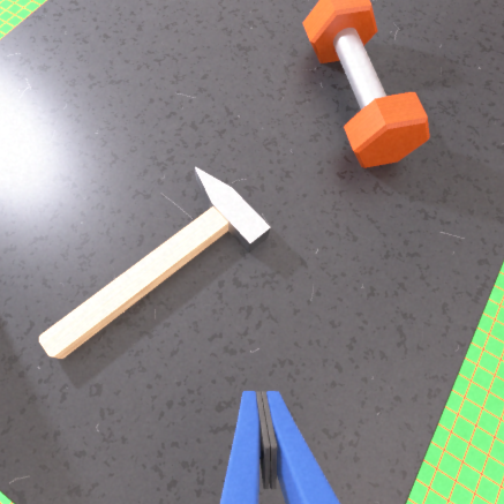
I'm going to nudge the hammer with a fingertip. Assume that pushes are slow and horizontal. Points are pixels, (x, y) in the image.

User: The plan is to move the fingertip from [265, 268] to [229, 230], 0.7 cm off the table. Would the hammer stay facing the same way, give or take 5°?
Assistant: Yes.
